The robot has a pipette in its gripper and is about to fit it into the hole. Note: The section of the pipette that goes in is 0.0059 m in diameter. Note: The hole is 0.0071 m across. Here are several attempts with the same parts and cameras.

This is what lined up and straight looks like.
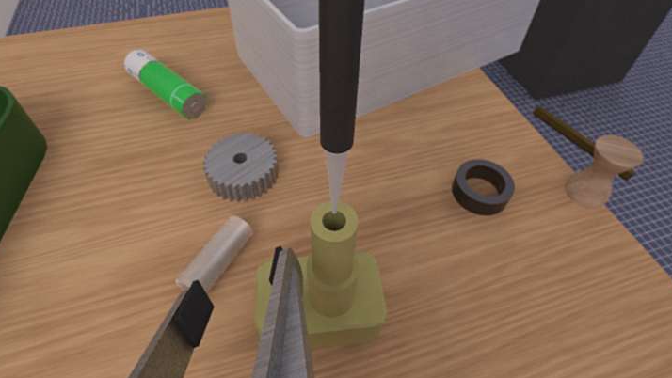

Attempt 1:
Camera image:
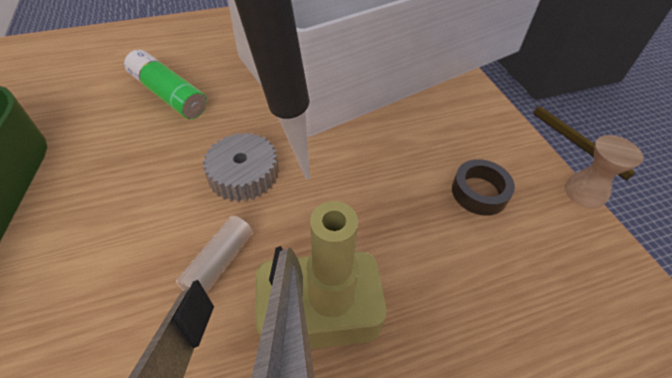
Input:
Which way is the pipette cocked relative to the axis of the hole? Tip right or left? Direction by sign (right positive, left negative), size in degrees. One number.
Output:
5
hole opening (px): [334, 220]
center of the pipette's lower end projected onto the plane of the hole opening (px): [310, 225]
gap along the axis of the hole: 22.2 mm

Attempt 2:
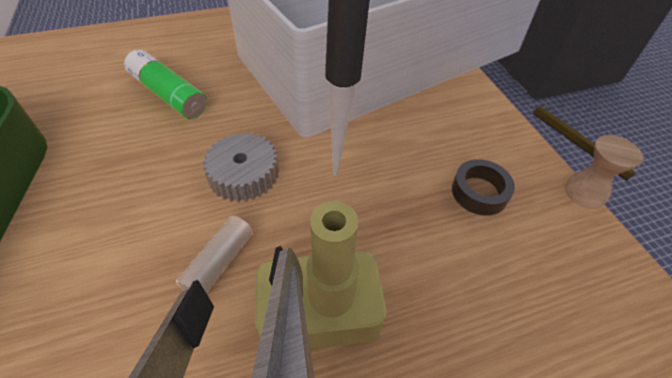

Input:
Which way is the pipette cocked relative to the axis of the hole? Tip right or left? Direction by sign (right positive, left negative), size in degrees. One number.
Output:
-2
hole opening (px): [334, 220]
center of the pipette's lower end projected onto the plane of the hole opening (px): [333, 213]
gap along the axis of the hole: 18.7 mm

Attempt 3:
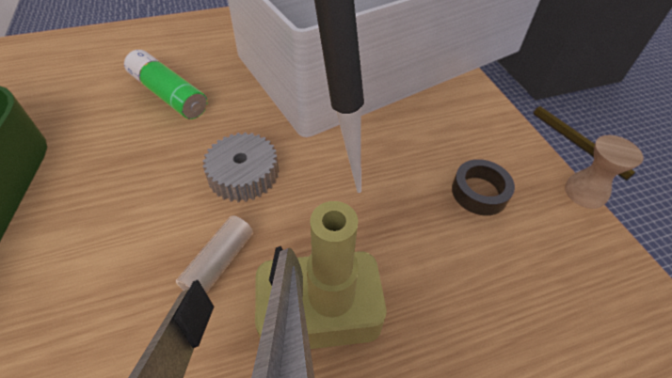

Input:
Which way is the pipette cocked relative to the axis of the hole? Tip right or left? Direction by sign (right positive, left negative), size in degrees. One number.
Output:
9
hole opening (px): [334, 220]
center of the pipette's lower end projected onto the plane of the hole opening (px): [356, 212]
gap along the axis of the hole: 10.4 mm

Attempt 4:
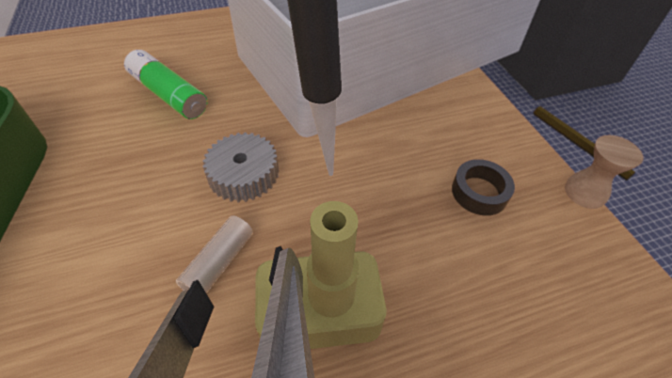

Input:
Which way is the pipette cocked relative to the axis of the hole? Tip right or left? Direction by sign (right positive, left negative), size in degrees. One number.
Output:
4
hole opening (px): [334, 220]
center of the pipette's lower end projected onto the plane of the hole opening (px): [330, 221]
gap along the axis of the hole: 21.8 mm

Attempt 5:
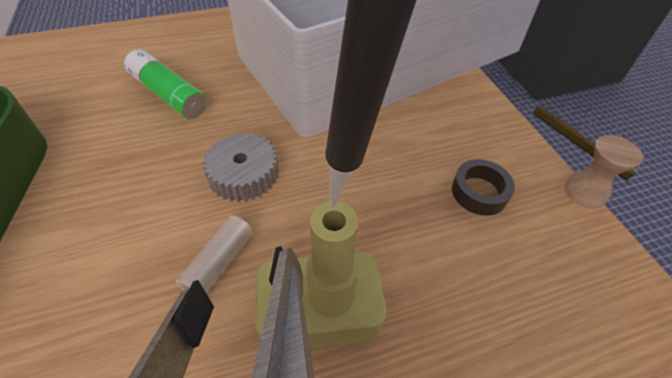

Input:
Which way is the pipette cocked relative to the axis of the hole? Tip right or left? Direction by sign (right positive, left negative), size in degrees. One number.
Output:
-4
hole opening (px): [334, 220]
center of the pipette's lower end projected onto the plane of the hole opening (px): [331, 230]
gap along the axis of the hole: 12.4 mm

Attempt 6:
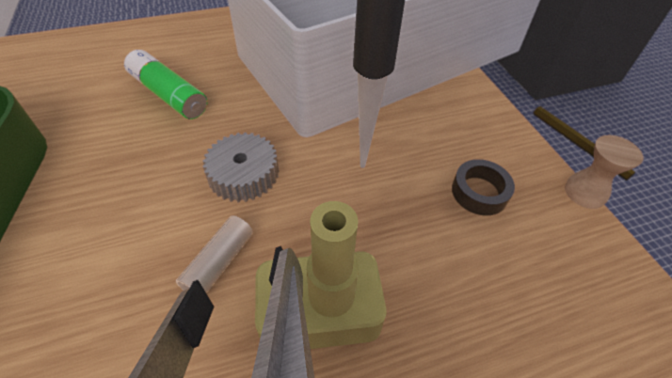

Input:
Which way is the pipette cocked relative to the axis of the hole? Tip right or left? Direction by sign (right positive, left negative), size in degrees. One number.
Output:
0
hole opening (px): [334, 220]
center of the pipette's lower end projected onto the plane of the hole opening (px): [355, 226]
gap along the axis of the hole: 27.0 mm

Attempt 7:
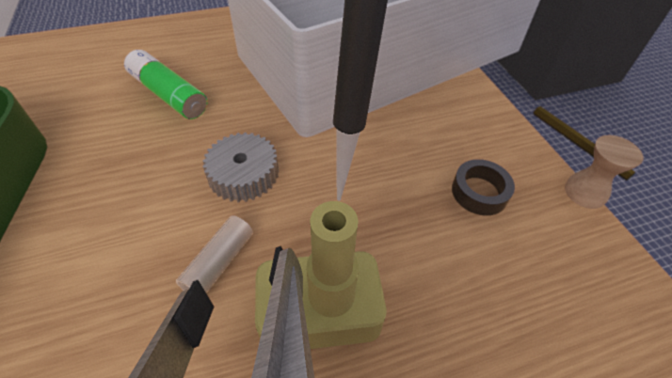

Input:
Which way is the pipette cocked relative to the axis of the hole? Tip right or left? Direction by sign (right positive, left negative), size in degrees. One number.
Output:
-3
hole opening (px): [334, 220]
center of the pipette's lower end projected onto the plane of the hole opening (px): [338, 212]
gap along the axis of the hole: 6.7 mm
